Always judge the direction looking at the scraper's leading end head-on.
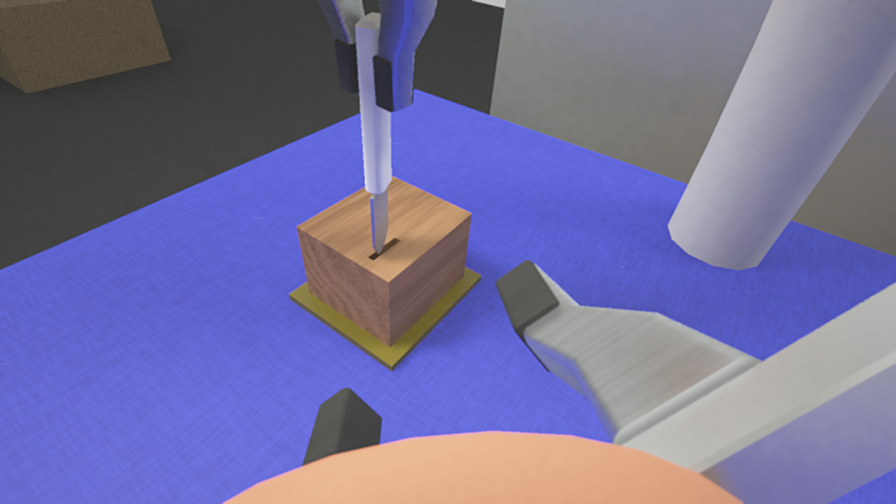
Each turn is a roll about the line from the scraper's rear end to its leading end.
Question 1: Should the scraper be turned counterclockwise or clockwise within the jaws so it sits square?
counterclockwise

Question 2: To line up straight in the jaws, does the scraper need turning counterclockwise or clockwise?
counterclockwise
